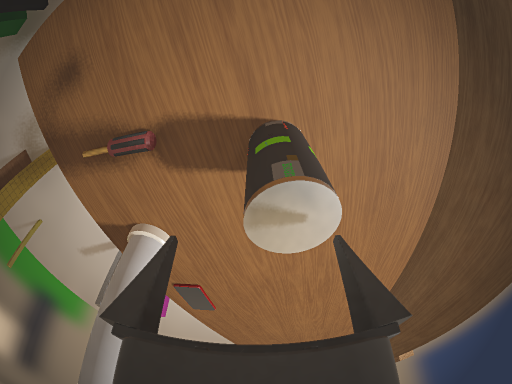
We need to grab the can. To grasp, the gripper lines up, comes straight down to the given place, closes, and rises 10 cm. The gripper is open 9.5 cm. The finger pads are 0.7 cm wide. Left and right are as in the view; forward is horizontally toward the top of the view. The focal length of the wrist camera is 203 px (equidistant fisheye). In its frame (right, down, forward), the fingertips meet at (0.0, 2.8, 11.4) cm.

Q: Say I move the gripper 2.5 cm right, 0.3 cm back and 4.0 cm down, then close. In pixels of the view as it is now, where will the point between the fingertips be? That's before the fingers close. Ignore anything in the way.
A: (289, 201)

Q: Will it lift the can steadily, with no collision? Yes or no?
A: Yes

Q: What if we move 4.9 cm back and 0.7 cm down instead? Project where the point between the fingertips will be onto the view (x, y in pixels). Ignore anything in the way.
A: (255, 273)

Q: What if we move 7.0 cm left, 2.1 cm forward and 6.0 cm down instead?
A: (166, 161)

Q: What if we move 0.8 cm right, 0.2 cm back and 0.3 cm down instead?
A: (269, 237)

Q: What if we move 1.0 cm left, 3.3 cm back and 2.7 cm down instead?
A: (242, 241)
